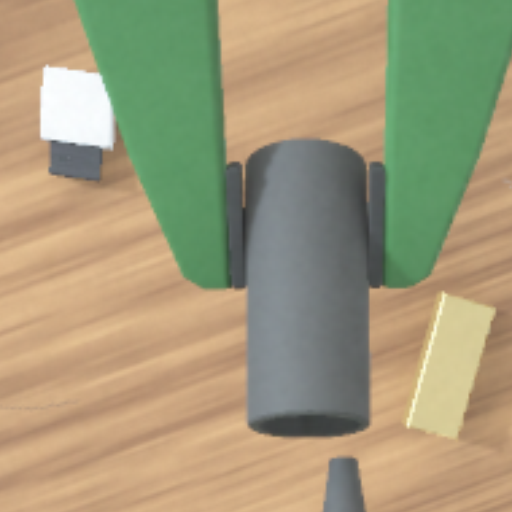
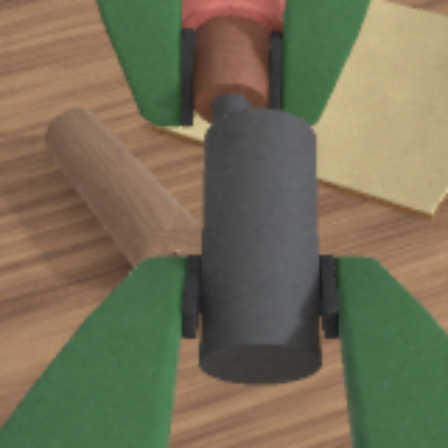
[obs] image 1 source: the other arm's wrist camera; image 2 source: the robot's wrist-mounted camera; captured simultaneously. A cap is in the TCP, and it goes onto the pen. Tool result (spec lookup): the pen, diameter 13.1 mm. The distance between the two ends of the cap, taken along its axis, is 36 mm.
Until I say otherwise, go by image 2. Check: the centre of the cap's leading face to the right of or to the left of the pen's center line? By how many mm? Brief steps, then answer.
Leading end at (260, 138), pen at (230, 151)
Gap along the axis ≈ 3.3 mm
Pushed straight on, it lands at (260, 120)
Its miss has a component of 30.0 px to the right
Scale that way ≈ 6.52 px/mm
Offset = 30.0 / 6.52 = 4.6 mm
Answer: 4.6 mm right

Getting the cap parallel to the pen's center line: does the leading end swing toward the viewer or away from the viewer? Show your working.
Leading end at (260, 138)
30 mm back along its center line: (260, 326)
If it were straight, that would be at (260, 321)
The difference has a component of 5.1 px away from the viewer
At about 3.11 px/mm, that's 5.1 / 3.11 = 1.6 mm
Its rear end leans asin(1.6 / 30) = 3° that way, so its leading end points toward the viewer
Answer: away

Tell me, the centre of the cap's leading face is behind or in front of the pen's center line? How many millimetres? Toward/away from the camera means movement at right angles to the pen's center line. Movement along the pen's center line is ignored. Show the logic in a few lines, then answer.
Image 2: leading end at (260, 138), pen at (230, 151)
Image 1: leading end at (309, 426), pen at (343, 458)
Let g be the gap along the axis, d the offset away from image 2's camera, and s the offset to the right in image 2
s ≈ 4.6 mm
In image 2 it looks -2.1 mm out along the axis: 0.83 g + 0.56 d - 0.01 s = -2.1
In image 1 it looks 4.4 mm out along the axis: 0.99 g - 0.12 d = 4.4
Solving: g = 3.4 mm, d = -8.7 mm
Answer: 8.7 mm in front
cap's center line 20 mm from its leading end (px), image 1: (307, 280)
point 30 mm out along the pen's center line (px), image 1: (340, 249)
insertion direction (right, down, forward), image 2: [0.00, -0.90, 0.44]
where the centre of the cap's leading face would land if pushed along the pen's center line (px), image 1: (309, 451)

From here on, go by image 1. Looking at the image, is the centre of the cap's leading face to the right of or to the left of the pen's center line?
left

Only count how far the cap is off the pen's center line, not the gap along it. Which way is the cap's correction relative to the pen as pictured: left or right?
Right
